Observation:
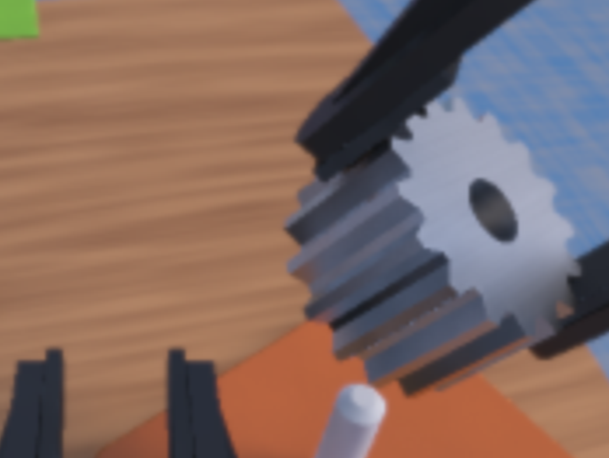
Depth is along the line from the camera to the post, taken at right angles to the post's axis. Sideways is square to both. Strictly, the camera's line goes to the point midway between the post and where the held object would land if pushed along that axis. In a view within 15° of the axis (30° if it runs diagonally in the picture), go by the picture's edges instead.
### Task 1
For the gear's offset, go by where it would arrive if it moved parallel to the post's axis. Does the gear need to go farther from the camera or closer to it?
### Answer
Farther from the camera, by 2.1 mm.
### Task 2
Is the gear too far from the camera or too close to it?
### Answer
Too close to the camera, by 2.1 mm.
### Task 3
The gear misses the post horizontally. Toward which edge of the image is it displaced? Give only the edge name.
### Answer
left
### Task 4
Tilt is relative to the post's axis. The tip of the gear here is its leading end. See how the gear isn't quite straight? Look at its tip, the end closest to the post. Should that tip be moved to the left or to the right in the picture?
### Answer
Right
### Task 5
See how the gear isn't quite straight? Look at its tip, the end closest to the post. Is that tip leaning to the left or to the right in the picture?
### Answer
Left
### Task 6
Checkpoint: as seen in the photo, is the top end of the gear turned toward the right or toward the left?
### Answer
right
